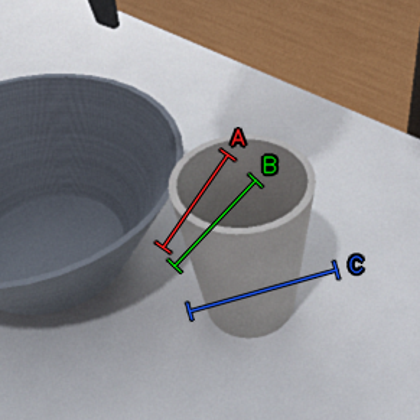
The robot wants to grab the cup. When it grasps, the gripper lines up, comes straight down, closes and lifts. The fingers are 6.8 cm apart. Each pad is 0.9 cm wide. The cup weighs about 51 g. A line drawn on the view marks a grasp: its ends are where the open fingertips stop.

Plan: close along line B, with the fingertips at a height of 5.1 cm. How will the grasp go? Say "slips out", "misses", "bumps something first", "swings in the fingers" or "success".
success
